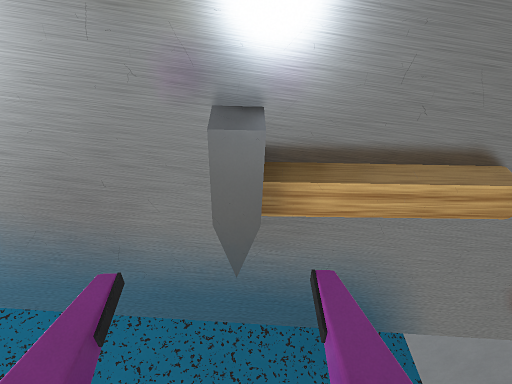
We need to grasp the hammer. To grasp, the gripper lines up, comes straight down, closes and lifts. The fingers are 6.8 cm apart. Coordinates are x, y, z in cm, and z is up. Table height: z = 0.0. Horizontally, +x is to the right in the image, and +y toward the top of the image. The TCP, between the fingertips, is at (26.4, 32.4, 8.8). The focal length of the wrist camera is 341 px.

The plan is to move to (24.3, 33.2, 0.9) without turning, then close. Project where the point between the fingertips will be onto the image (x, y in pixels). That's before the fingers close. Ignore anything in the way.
(187, 147)

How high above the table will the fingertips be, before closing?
0.9 cm

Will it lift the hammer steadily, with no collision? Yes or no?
No

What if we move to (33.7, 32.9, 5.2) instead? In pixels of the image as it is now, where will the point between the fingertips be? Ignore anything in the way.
(388, 201)

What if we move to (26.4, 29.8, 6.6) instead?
(224, 274)

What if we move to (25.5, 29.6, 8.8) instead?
(199, 319)

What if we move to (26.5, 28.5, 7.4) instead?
(227, 306)
